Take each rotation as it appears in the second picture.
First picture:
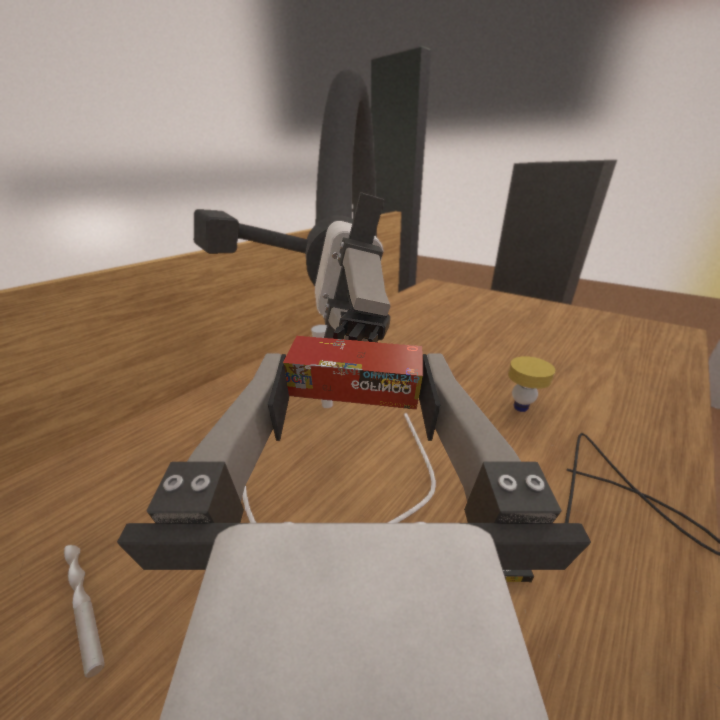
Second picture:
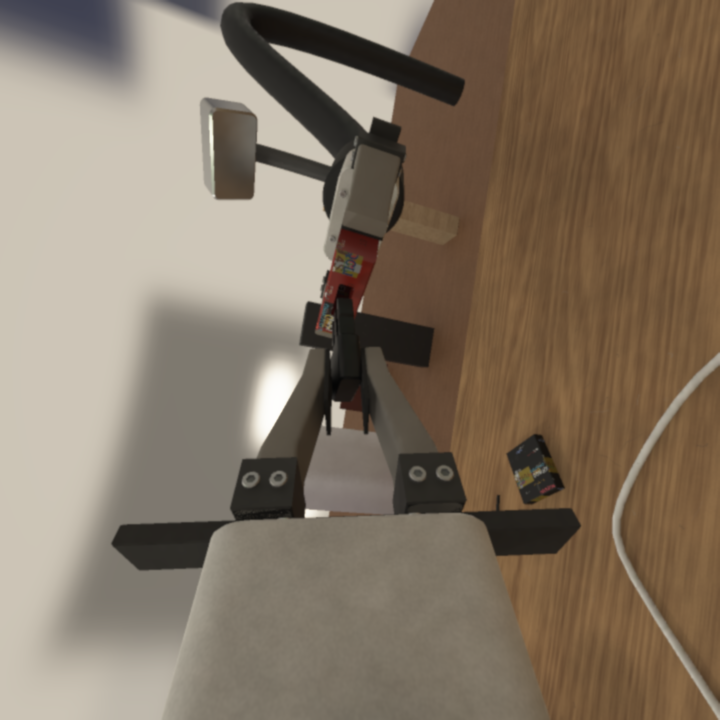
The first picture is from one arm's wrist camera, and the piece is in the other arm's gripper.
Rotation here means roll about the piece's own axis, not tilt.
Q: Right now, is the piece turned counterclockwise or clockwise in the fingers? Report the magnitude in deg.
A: clockwise, 10 deg
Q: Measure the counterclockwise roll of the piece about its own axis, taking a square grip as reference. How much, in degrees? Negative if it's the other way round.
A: -10
